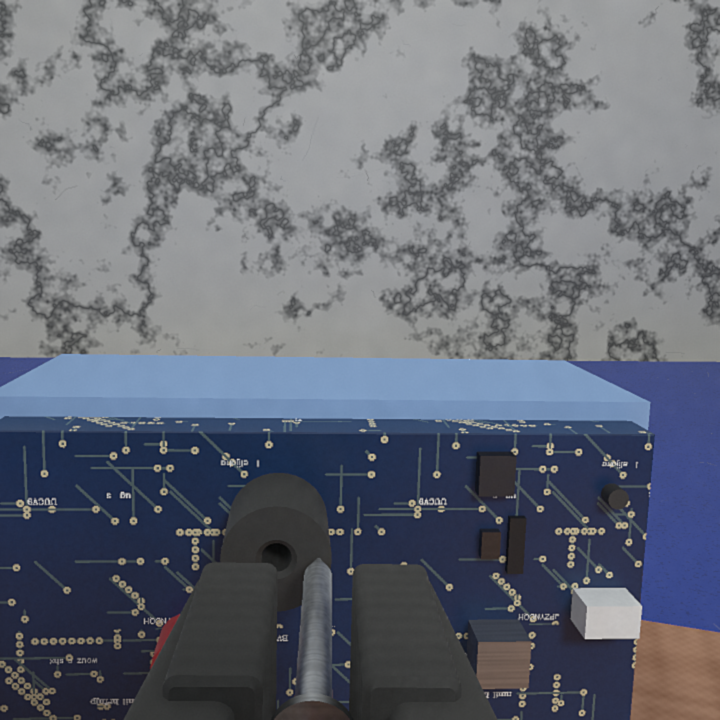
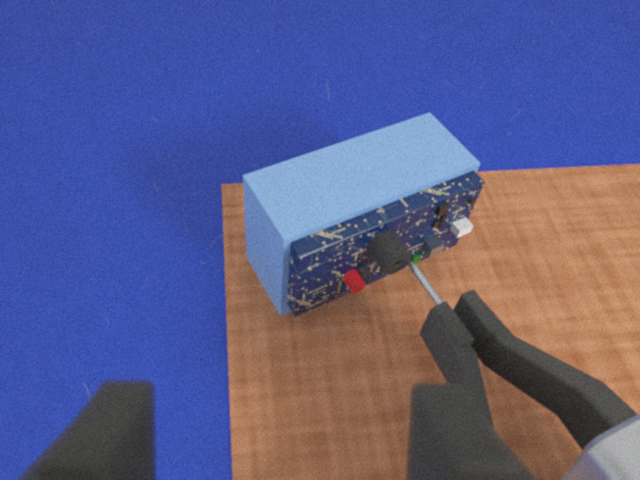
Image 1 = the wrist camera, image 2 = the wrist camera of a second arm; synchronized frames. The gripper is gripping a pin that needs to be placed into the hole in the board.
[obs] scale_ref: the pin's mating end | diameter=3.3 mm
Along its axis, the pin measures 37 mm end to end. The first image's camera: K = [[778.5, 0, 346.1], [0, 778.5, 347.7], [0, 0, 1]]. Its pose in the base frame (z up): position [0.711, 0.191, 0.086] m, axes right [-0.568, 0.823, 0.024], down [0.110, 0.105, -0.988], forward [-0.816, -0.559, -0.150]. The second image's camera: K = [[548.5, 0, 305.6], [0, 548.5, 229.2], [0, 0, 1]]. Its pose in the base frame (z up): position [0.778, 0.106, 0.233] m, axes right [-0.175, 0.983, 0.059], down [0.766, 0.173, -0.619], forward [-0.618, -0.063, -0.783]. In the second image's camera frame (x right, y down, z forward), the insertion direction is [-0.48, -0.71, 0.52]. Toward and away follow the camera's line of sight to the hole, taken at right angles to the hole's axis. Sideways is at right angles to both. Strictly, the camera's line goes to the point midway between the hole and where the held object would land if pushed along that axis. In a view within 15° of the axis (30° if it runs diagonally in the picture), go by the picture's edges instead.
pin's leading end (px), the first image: (318, 559)
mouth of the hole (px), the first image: (276, 559)
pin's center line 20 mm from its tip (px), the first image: (315, 638)
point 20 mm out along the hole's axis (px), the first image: (272, 643)
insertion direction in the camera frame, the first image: [-0.07, -0.15, 0.99]
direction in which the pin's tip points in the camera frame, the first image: [-0.02, -0.12, 0.99]
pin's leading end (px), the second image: (408, 259)
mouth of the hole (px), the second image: (397, 264)
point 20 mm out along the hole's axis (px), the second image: (425, 300)
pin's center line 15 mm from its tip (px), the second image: (427, 286)
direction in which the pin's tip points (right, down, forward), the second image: [-0.43, -0.71, 0.56]
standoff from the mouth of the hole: 0.2 mm
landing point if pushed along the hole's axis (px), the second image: (407, 259)
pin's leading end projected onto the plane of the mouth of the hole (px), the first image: (318, 559)
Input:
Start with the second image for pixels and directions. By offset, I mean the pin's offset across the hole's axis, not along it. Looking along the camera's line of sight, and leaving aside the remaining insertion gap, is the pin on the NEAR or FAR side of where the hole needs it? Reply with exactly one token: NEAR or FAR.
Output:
FAR
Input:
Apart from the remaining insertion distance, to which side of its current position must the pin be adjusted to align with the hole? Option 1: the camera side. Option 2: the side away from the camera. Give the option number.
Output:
1
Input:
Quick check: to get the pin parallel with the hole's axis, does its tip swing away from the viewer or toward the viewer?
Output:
toward
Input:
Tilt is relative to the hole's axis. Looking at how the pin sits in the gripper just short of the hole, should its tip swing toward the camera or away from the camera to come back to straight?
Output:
Its tip should swing 3° toward the camera.
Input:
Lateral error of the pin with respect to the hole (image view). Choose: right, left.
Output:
Right
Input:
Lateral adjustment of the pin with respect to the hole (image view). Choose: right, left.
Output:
Left
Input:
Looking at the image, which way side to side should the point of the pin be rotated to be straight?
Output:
Left
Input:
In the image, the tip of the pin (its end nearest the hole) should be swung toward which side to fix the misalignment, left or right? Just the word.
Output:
left
